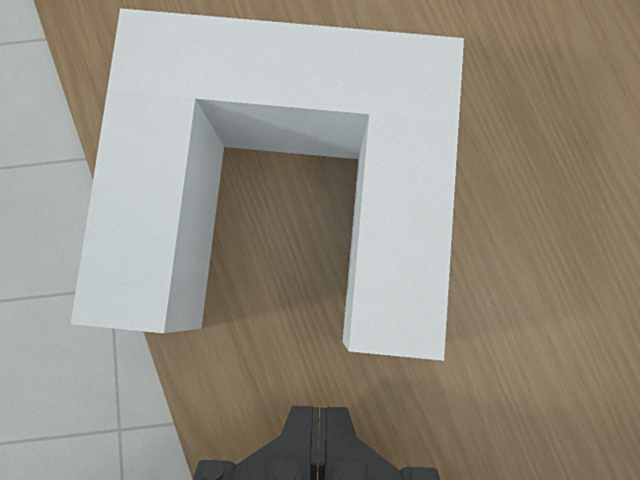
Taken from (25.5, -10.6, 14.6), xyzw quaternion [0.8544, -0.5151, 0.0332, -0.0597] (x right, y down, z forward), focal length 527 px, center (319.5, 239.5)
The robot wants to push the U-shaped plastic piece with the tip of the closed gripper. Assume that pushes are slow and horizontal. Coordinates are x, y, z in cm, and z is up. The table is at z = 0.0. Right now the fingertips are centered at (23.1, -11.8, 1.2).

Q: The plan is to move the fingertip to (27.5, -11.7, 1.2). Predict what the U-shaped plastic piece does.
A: It slides, and turns counterclockwise by about 20° (seen from above).

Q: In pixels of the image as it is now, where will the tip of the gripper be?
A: (399, 263)

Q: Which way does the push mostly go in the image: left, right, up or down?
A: up
